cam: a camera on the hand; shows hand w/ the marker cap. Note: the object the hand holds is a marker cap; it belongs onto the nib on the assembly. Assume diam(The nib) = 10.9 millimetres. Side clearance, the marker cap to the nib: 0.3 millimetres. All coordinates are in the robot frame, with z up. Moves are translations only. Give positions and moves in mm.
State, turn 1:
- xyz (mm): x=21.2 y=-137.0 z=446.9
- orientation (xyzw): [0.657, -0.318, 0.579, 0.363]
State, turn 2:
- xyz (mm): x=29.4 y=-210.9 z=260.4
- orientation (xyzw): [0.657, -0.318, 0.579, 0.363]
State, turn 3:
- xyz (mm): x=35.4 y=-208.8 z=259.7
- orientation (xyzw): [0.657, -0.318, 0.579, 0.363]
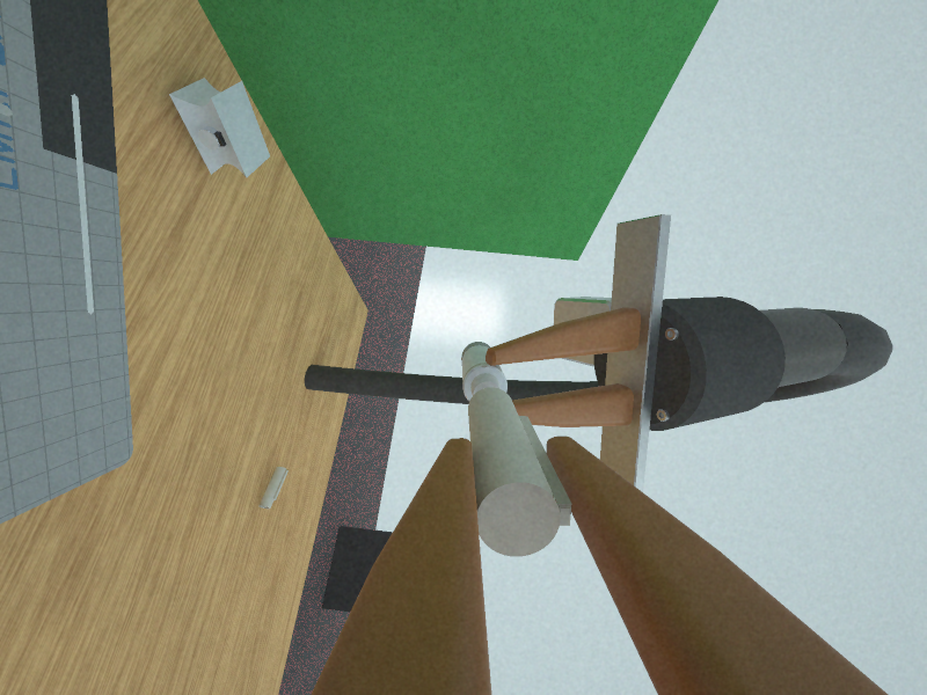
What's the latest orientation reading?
[0.657, -0.318, 0.579, 0.363]
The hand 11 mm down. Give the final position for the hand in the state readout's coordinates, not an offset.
x=35.4 y=-208.8 z=248.7
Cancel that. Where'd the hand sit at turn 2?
x=29.4 y=-210.9 z=260.4
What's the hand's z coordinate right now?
259.7 mm
